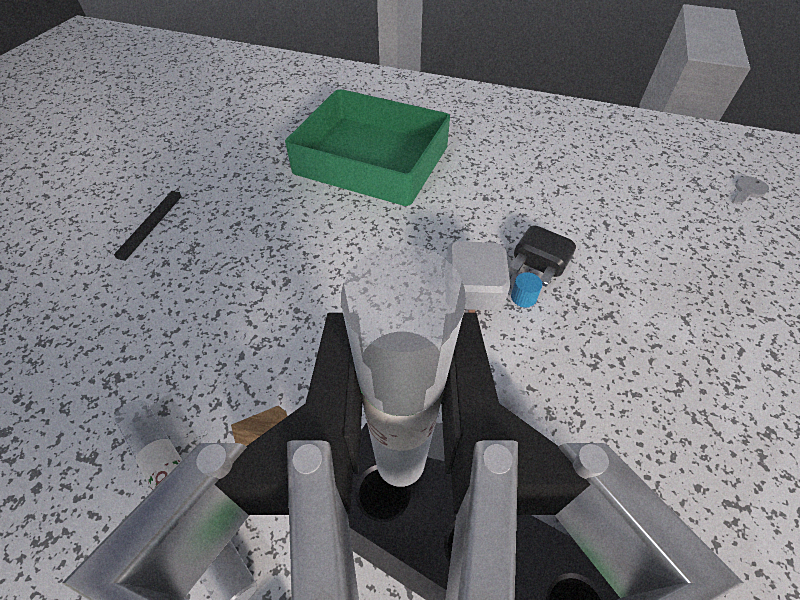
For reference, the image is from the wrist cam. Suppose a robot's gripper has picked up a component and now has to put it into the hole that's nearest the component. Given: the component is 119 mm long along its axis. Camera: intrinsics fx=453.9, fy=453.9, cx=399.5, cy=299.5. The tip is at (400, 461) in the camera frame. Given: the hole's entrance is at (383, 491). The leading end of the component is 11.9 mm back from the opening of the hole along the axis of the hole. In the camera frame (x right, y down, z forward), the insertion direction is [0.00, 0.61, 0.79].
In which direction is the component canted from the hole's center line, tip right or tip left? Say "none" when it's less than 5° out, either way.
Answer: none
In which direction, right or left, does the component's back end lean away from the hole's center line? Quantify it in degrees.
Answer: 0°
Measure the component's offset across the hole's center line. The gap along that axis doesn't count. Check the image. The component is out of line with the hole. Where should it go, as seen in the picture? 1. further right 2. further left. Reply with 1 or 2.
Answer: 2
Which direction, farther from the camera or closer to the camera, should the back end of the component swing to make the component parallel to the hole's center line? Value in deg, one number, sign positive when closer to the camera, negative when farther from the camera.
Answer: -7
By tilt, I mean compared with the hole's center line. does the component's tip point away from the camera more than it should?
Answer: yes
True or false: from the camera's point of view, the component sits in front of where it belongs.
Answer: False
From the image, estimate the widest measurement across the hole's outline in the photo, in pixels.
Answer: 51
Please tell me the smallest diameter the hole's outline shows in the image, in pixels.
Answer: 48
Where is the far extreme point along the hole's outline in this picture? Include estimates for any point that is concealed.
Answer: (382, 467)
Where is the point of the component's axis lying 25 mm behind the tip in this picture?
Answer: (400, 445)
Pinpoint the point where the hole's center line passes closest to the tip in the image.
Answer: (382, 482)
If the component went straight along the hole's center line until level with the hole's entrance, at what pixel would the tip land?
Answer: (400, 471)
